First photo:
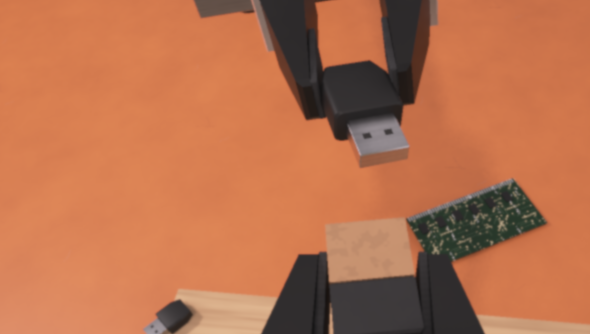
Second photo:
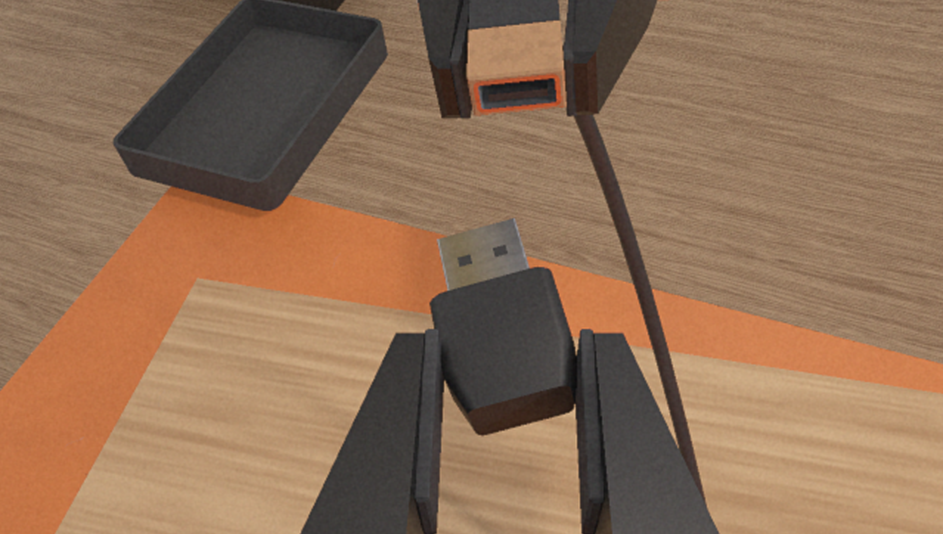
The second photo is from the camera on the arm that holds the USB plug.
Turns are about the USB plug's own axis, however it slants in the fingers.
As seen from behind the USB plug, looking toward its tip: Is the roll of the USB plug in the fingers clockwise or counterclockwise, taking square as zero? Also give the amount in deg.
9.6° counterclockwise

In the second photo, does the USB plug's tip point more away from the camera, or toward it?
away

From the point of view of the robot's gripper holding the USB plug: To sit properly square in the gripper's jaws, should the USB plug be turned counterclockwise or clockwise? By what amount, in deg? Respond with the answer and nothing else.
9.6° clockwise

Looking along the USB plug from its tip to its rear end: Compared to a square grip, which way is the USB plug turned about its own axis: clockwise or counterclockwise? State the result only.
clockwise

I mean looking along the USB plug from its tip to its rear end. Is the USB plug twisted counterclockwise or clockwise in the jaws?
clockwise

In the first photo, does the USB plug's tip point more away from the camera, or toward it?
toward
